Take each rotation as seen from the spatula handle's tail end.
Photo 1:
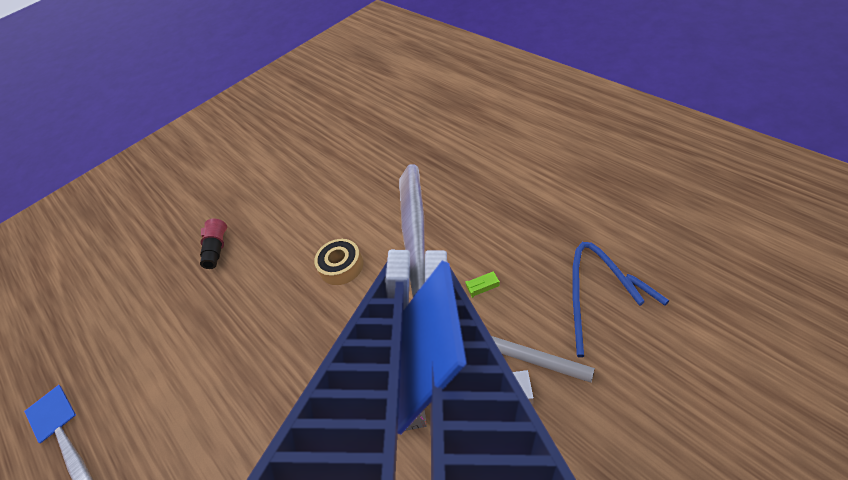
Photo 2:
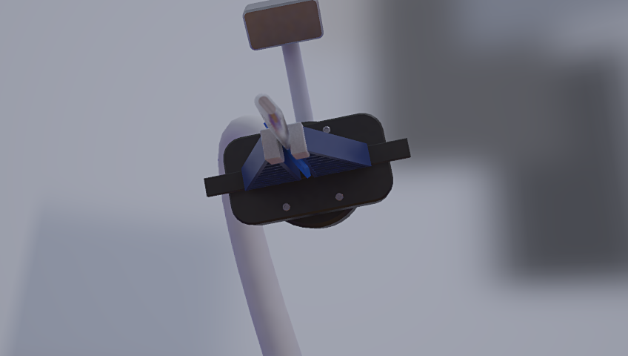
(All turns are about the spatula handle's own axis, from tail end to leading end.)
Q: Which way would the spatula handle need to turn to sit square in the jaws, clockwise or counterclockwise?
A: counterclockwise
